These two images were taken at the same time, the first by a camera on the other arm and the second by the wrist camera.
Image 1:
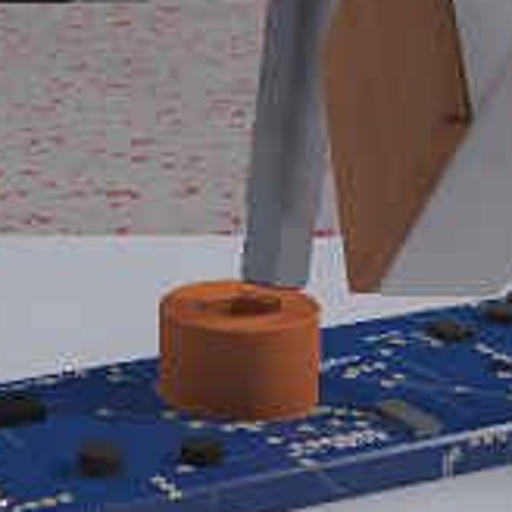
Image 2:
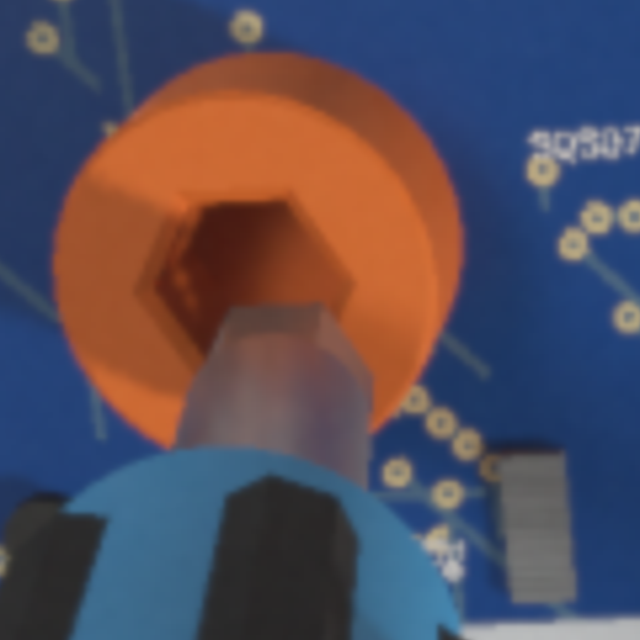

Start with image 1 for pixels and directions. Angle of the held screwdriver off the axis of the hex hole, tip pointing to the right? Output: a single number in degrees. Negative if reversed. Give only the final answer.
-5

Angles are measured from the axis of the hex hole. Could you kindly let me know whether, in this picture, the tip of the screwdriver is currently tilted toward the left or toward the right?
The tip is tilted toward the left.

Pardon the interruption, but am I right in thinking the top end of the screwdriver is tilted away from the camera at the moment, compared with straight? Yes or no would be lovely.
Yes

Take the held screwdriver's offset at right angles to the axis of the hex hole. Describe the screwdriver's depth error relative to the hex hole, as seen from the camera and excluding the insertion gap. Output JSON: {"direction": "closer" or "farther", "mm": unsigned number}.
{"direction": "closer", "mm": 2}
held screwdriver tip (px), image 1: (273, 282)
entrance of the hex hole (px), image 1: (239, 302)
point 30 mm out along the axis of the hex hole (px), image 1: (243, 83)
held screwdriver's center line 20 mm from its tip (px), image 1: (291, 133)
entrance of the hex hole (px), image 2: (244, 287)
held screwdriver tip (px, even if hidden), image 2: (285, 378)
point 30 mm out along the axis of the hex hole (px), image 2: (139, 433)
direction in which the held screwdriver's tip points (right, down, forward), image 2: [-0.09, -0.44, 0.89]
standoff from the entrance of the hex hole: 4 mm
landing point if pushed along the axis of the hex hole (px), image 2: (295, 361)
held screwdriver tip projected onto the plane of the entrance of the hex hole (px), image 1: (272, 309)

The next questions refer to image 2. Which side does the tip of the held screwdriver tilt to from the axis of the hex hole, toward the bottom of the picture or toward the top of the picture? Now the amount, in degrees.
0°

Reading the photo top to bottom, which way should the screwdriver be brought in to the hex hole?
Toward the top
